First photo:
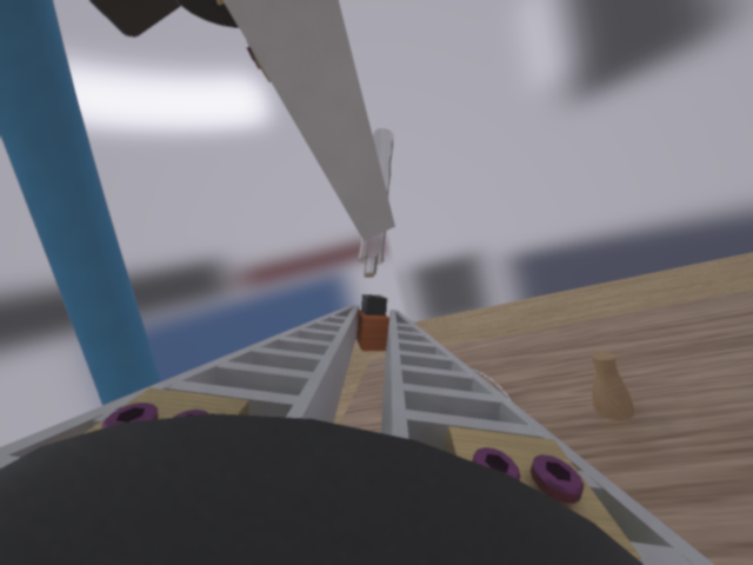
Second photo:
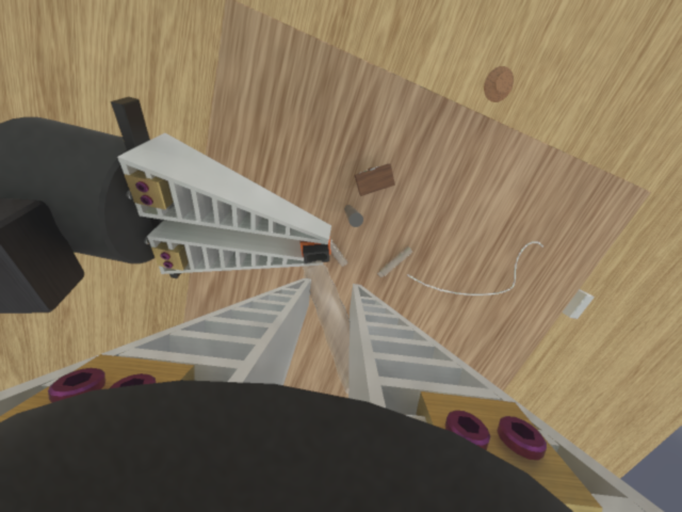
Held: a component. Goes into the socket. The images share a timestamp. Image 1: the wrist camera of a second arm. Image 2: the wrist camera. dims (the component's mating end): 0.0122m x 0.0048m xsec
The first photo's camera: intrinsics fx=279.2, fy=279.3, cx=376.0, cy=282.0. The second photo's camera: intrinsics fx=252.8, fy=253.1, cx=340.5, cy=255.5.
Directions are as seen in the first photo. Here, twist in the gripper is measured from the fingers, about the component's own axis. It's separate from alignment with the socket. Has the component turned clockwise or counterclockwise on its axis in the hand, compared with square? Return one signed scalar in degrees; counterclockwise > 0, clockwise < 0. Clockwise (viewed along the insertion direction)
4

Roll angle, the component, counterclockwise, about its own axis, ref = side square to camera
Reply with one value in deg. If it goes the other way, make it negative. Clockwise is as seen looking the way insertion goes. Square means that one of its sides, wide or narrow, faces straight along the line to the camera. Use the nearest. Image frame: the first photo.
9

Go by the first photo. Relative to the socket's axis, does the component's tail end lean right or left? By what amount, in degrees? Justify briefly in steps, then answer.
Leading end at (369, 275)
50 mm back along its center line: (378, 178)
If it were straight, that would be at (376, 166)
The difference has a component of 2.6 px right
At about 2.09 px/mm, that's 2.6 / 2.09 = 1.2 mm
Its tail end leans asin(1.2 / 50) = 1° that way, so its leading end points left
So: 1° right

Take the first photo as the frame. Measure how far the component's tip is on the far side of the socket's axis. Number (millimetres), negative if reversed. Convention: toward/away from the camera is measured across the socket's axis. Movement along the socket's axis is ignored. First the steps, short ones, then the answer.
The first photo: leading end at (369, 275), socket at (374, 295)
The second photo: leading end at (312, 264), socket at (316, 257)
Let g be the gap along the axis, d the offset away from the first photo's camera, and s the offset to the right in the first photo
s ≈ -2.7 mm
In the first photo it looks 9.4 mm out along the axis: 1.0 g + 0.08 d = 9.4
In the second photo it looks -2.7 mm across the axis (right is positive): 0.99 d - 0.17 s = -2.7
Solving: g = 9.7 mm, d = -3.2 mm
So: -3.2

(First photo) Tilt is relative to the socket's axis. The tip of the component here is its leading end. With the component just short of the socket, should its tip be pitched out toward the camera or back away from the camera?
Back away from the camera

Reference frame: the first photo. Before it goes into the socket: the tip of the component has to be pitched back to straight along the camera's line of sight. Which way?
Away from the lens
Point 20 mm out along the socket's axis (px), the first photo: (376, 253)
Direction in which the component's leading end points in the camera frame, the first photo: [-0.09, 0.98, -0.20]
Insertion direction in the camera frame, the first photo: [-0.07, 1.00, 0.03]
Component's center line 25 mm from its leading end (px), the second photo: (325, 296)
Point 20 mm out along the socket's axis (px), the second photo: (318, 280)
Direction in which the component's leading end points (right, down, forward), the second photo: [-0.35, -0.67, 0.66]
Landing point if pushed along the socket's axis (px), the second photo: (312, 254)
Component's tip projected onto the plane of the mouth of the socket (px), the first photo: (368, 296)

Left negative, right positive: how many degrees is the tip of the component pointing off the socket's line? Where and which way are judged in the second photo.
-13°

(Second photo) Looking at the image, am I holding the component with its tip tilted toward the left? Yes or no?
Yes
